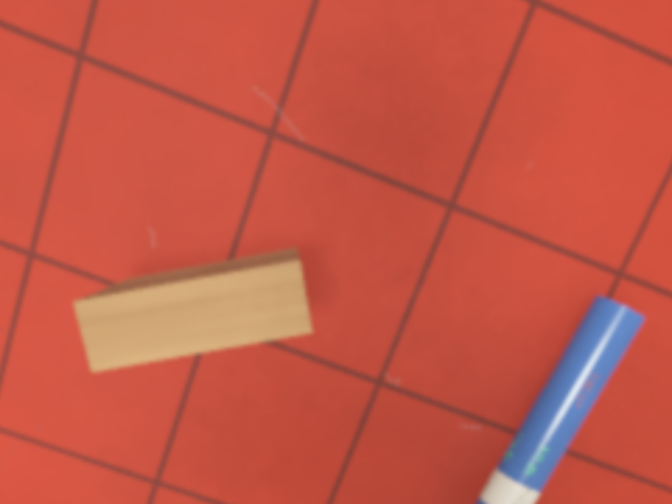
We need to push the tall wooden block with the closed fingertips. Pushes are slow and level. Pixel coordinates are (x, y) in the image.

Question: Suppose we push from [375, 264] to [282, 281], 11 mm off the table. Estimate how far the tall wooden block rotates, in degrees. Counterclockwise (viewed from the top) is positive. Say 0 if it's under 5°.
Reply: 0

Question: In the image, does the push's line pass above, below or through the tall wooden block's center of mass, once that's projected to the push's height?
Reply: Through it

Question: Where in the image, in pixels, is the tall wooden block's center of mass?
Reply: [206, 301]
